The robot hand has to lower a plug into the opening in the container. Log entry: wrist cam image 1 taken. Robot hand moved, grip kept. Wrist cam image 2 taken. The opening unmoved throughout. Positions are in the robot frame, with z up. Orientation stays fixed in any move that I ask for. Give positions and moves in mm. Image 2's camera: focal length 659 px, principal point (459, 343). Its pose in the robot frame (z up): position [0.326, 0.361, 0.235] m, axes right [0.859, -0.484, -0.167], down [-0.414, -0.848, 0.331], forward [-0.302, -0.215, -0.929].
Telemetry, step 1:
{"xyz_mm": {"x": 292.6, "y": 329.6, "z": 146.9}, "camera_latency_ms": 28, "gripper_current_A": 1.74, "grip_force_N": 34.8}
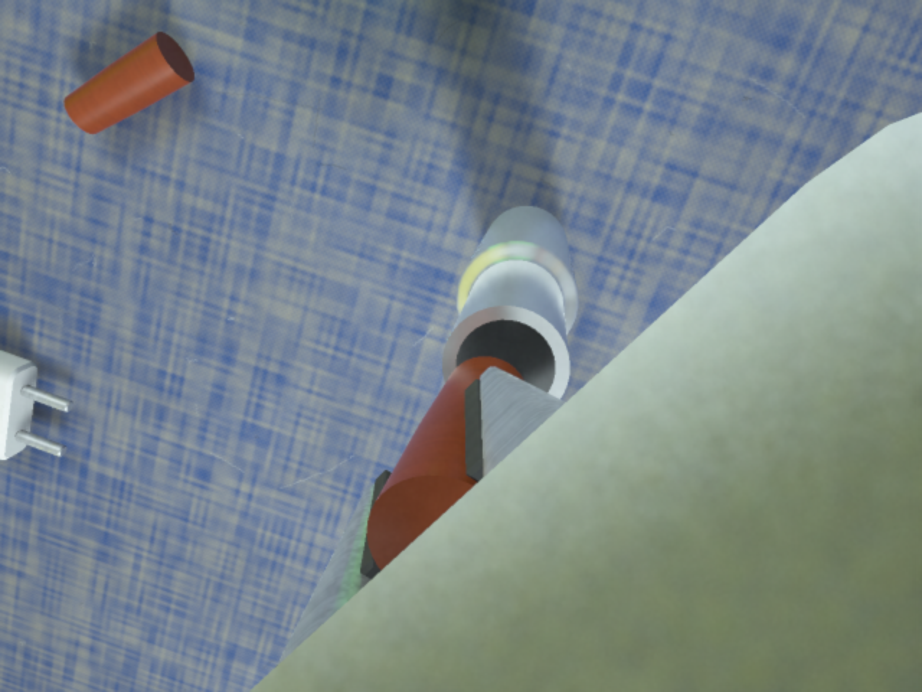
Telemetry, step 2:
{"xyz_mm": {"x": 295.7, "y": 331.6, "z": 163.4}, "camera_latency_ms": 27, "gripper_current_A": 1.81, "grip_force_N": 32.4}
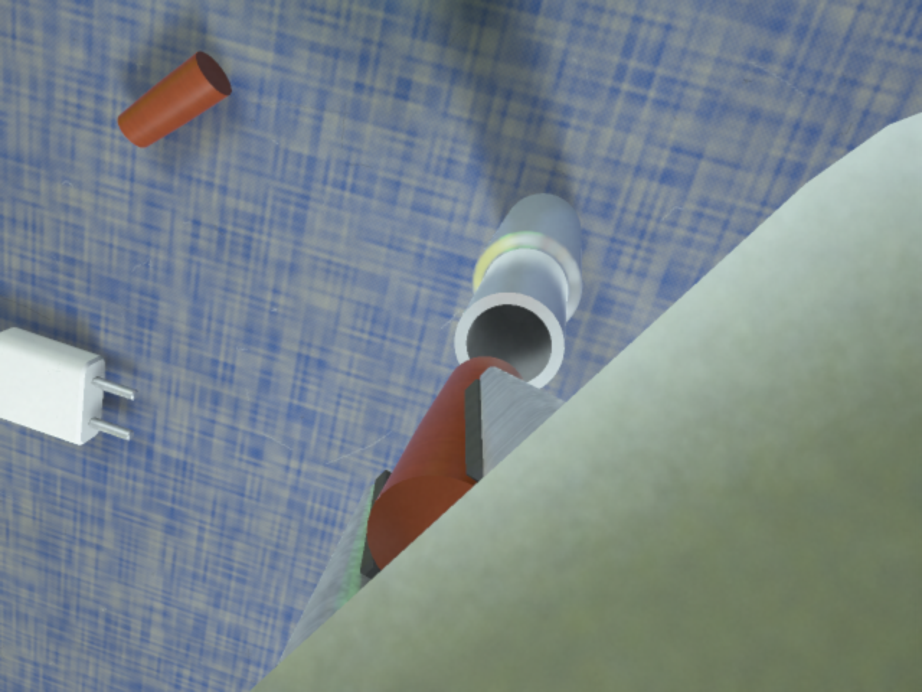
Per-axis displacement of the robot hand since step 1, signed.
{"x": 3.1, "y": 2.0, "z": 16.5}
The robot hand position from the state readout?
{"x": 295.7, "y": 331.6, "z": 163.4}
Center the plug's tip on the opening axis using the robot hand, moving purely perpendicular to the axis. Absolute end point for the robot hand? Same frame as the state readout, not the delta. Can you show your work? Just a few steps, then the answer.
Now at {"x": 295.7, "y": 331.6, "z": 163.4}
Move by {"x": 2.5, "y": 1.0, "z": 0.0}
x: 295.7 + 2.5 = 298.2
y: 331.6 + 1.0 = 332.6
z: 163.4 + 0.0 = 163.4
=> {"x": 298.2, "y": 332.6, "z": 163.4}
